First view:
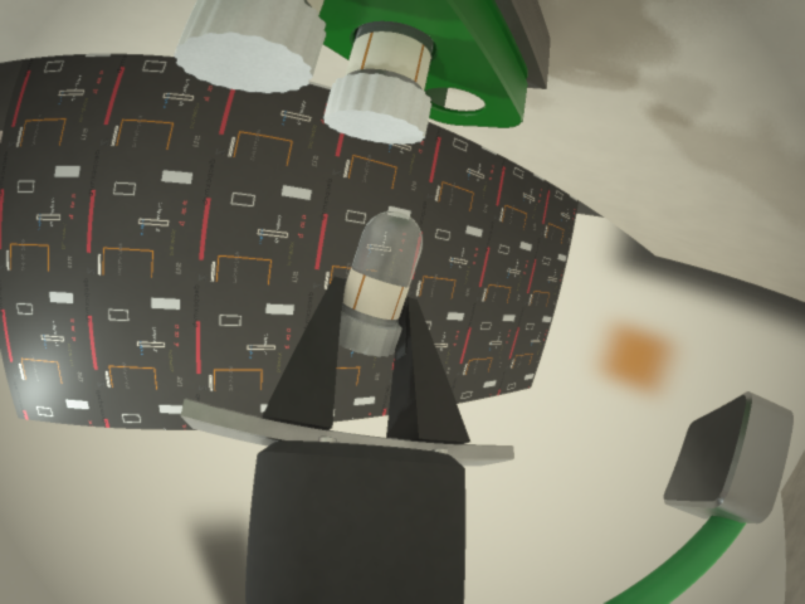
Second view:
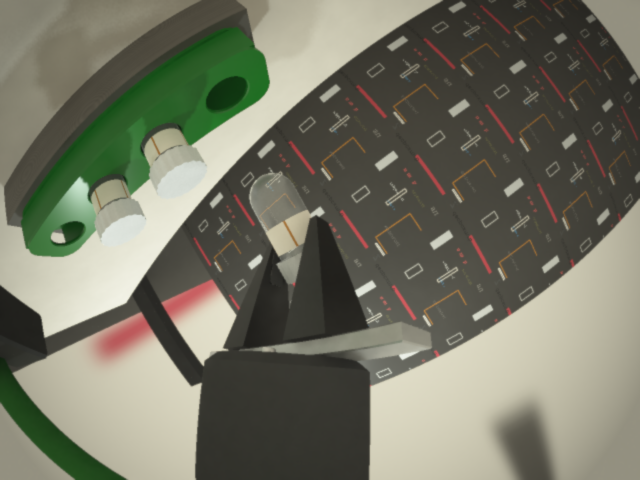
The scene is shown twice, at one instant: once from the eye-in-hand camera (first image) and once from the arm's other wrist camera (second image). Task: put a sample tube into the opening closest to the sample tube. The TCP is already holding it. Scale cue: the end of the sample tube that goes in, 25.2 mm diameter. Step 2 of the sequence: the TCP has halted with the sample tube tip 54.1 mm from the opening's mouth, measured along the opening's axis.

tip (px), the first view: (401, 213)
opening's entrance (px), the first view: (453, 102)
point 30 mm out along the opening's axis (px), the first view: (441, 165)
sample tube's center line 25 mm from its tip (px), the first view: (382, 270)
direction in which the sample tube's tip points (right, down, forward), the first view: [0.32, -0.93, -0.17]
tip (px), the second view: (262, 177)
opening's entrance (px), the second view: (227, 95)
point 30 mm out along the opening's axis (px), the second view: (252, 128)
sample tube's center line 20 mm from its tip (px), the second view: (279, 209)
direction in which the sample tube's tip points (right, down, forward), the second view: [-0.48, -0.87, -0.04]
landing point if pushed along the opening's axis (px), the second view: (217, 111)
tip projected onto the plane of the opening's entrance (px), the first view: (425, 93)
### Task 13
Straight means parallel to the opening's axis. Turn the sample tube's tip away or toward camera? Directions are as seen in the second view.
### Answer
away
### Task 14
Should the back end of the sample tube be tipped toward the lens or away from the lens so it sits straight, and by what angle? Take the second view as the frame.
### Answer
Toward the lens, 5°
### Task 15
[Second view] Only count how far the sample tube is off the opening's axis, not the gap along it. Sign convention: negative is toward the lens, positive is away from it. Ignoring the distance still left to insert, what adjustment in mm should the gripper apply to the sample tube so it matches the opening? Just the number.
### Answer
-7.6
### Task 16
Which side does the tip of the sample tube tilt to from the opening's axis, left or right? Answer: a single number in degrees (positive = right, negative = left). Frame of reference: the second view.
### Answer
6
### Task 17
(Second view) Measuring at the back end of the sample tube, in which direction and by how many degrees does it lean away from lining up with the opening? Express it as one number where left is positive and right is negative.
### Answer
+6°
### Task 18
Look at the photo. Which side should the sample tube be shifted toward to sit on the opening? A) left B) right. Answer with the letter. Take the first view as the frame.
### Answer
B
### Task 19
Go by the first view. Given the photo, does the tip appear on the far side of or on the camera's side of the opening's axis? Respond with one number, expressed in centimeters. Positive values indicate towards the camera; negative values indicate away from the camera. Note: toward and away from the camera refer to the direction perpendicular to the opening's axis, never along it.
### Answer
0.42
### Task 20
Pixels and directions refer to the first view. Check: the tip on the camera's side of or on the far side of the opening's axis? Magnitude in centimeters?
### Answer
0.42 cm to the camera's side
